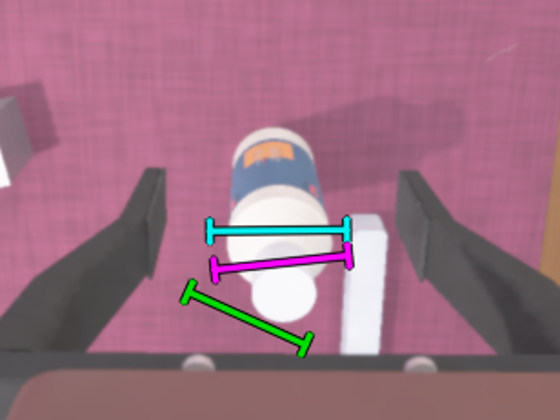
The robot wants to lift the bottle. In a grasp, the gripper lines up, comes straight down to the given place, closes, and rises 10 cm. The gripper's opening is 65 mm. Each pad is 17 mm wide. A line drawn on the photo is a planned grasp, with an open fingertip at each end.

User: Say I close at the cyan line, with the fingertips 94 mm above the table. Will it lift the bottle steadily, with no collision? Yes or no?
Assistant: No
